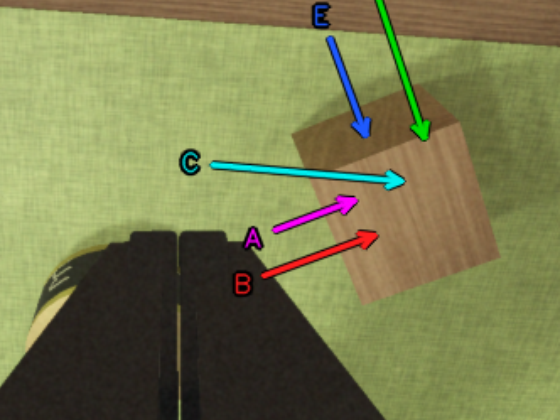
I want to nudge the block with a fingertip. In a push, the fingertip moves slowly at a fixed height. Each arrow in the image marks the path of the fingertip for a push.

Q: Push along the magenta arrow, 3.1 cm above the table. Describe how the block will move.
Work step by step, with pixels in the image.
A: The push goes from (275, 230) to (353, 200).
In the image, it goes mostly right.
The center of mass is at (390, 192). Projected to the push's height, it's at (396, 202).
The push's line passes above the center of mass.
Pushing right, above the center of mass, turns it clockwise.
Answer: It slides, and turns clockwise by about 15° (seen from above).
